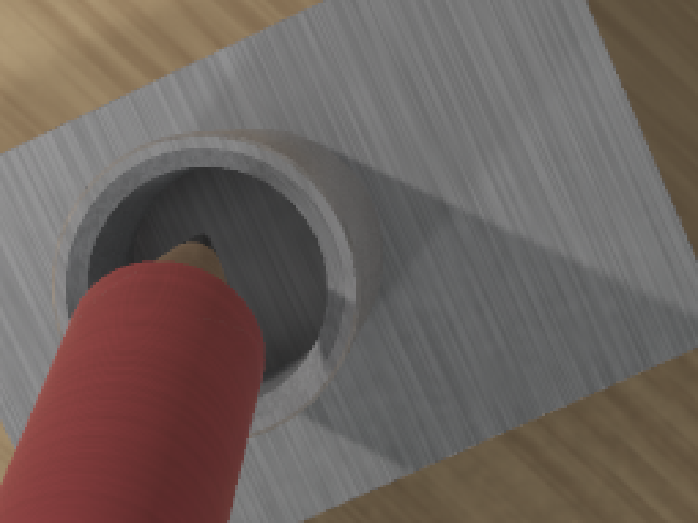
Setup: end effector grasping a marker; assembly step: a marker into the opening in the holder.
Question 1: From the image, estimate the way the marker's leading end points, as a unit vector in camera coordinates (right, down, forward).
[0.07, -0.50, 0.86]
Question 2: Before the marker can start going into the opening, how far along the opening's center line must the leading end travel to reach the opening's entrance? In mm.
Hard to tell from nearly end-on: about 0 to 8 mm. A look from the side would settle it.
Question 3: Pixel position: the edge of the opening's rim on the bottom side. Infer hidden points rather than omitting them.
(205, 411)
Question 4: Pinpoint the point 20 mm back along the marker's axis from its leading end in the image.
(168, 345)
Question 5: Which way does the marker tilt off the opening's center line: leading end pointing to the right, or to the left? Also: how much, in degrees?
1° right
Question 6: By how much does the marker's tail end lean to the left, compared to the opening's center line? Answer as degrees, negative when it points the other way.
1
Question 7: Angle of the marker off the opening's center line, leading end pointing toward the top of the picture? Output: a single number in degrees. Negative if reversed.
20
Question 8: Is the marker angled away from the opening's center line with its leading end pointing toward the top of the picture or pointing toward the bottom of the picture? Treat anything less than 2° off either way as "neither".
up
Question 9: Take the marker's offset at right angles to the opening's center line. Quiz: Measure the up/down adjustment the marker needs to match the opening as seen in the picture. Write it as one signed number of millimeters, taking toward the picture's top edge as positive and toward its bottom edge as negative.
-4 mm
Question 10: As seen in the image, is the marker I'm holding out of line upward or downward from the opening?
upward
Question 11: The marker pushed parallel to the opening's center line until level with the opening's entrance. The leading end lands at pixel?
(208, 239)
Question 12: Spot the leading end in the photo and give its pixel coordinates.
(201, 242)
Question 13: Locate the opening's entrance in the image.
(204, 290)
